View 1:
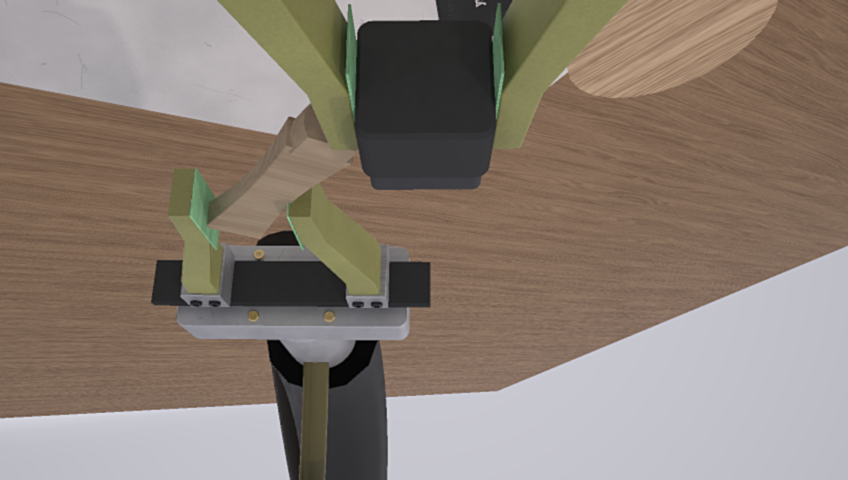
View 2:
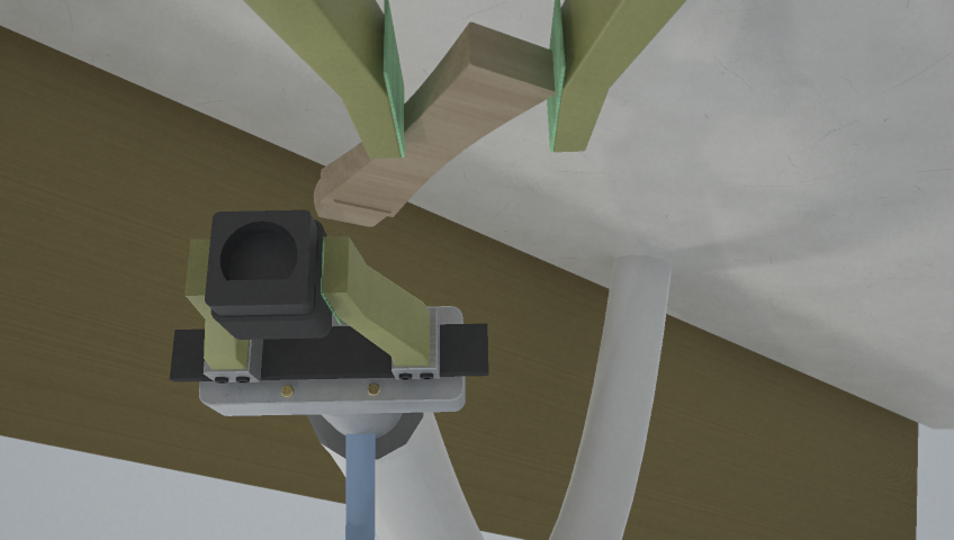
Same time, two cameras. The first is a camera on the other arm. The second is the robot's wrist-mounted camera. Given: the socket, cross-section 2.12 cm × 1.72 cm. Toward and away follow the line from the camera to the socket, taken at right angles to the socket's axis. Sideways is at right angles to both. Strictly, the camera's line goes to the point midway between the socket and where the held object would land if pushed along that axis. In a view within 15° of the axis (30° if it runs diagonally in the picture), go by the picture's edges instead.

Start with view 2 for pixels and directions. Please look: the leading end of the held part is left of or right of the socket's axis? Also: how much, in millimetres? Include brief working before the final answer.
Tip at (345, 204), socket at (258, 257)
Gap along the axis ≈ 11.4 mm
Pushed straight in, it lands at (352, 221)
Its miss has a component of 99.0 px right
Scale that way ≈ 3.69 px/mm
Offset = 99.0 / 3.69 = 26.8 mm
Final answer: Right, 26.8 mm
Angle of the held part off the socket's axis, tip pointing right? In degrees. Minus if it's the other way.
-28
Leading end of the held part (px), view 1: (333, 128)
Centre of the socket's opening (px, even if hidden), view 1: (425, 140)
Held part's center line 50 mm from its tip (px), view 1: (265, 192)
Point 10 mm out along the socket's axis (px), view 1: (425, 158)
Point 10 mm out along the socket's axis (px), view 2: (248, 243)
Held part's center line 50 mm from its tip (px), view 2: (439, 123)
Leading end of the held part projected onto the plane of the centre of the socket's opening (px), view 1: (328, 107)
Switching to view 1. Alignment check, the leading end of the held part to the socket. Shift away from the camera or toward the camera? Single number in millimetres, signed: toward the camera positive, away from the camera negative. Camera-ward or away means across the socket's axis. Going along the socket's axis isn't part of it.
13.1
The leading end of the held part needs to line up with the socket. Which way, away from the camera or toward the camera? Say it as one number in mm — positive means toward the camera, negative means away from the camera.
13.1
